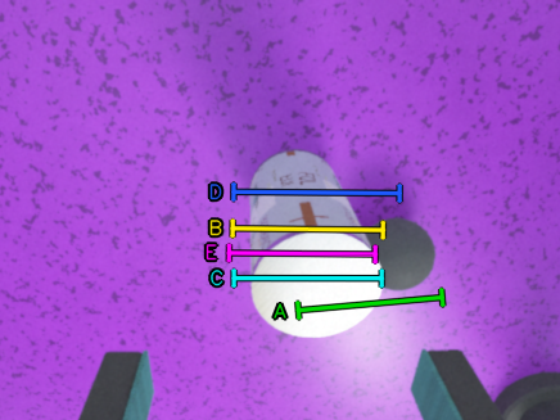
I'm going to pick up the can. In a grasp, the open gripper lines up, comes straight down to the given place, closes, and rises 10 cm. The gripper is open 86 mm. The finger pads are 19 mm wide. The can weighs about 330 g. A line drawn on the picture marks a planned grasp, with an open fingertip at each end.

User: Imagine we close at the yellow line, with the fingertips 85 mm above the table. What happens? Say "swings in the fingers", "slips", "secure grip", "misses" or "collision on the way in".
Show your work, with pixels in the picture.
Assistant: Open fingertips: (232, 228) and (383, 230)
Way in: clear.
The fingers overlap it by 37 mm from their tips.
Width at the pads: 64 mm
Once gripped, the pads press on it about 10° from head-on.
Weight: about 330 g
Center of mass: (302, 229), 13 mm horizontally from the middle of where it's gripped
The pads can hold that.
Answer: secure grip
